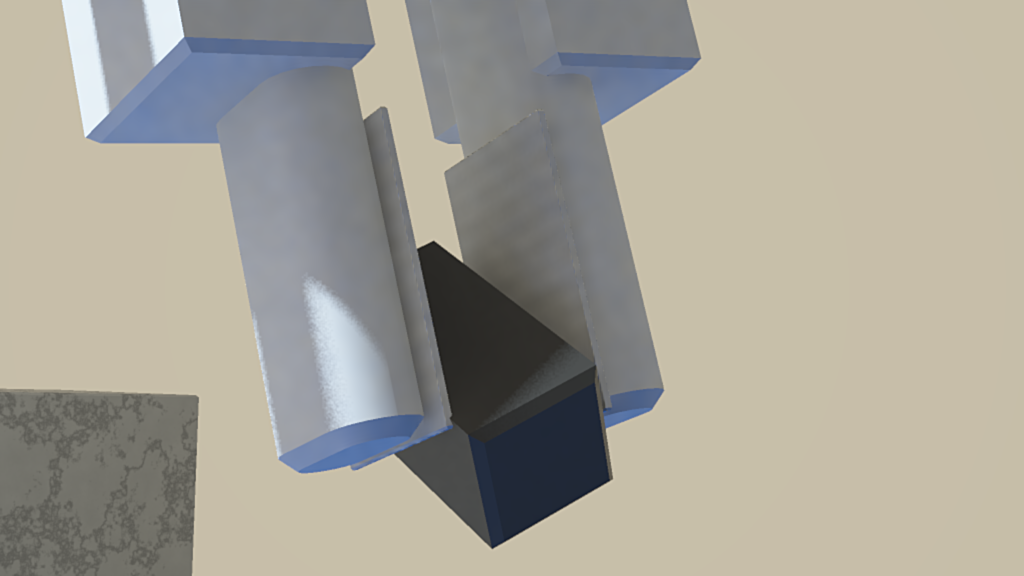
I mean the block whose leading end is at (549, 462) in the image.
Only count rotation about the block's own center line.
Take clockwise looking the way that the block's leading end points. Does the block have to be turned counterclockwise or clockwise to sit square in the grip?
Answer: counterclockwise
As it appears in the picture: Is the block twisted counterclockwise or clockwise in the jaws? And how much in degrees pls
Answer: counterclockwise, 24.7°
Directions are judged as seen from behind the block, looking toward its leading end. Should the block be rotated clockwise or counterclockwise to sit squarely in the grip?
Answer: counterclockwise
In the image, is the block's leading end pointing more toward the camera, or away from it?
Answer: toward
